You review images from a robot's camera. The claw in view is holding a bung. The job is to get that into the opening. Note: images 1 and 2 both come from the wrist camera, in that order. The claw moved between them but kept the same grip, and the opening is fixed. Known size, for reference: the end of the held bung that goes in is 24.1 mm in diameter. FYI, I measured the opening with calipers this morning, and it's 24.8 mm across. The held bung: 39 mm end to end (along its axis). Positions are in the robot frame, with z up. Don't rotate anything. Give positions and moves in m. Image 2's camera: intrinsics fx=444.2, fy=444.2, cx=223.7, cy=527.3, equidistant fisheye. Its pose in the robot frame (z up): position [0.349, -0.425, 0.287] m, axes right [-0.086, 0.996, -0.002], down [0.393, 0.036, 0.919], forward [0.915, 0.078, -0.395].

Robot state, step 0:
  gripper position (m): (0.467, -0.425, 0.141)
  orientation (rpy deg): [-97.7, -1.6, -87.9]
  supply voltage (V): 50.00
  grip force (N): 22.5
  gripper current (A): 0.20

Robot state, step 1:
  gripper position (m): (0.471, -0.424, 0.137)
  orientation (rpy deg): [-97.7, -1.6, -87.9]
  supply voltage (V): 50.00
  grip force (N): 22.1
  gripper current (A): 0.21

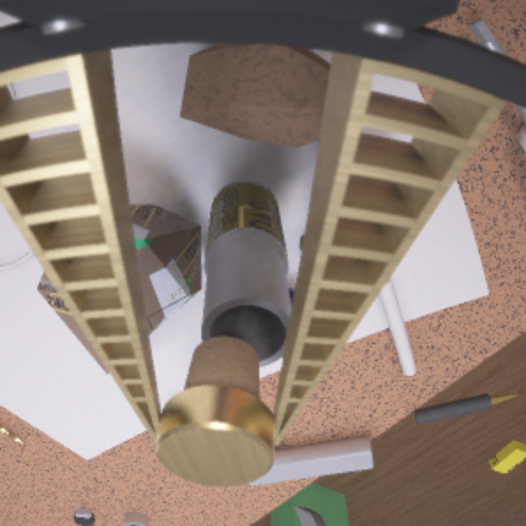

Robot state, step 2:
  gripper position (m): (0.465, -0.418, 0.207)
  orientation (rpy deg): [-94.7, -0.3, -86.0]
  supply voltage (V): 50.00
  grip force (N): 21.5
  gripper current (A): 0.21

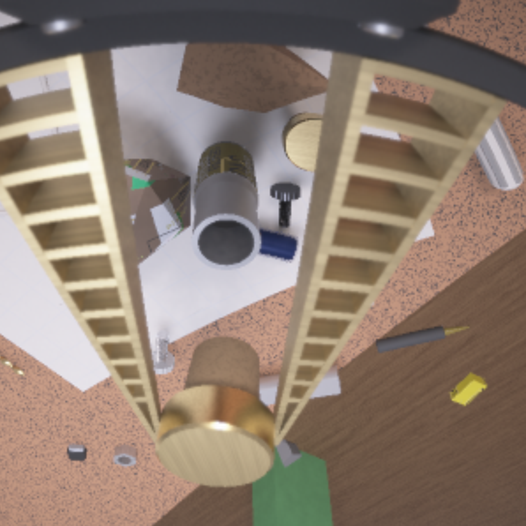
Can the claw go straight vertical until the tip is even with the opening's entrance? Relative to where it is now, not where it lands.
(0.000, 0.000, -0.075)
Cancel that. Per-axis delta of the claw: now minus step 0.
(-0.002, 0.007, 0.066)
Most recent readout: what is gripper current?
0.21 A
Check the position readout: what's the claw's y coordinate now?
-0.418 m
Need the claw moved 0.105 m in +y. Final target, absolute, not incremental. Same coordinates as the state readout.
(0.465, -0.313, 0.207)
